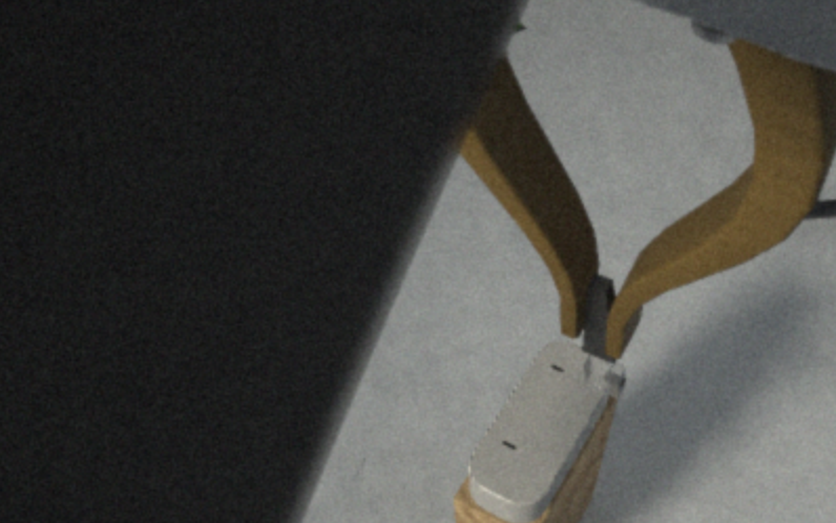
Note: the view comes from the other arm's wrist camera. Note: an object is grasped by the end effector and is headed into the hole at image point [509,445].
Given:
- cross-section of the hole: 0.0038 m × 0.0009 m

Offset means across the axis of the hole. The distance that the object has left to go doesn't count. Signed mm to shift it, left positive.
24 mm

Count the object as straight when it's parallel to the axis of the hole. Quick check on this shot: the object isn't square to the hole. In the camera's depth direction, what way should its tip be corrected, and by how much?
Toward the camera, 8°

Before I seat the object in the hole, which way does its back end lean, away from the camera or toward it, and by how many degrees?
Toward the camera, by 8 degrees.

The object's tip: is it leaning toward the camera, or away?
away

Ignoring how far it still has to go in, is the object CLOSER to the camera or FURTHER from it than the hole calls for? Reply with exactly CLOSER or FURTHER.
FURTHER

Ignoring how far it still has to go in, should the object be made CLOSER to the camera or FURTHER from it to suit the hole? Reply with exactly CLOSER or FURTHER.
CLOSER

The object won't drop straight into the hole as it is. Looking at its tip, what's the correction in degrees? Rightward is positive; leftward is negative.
-7°
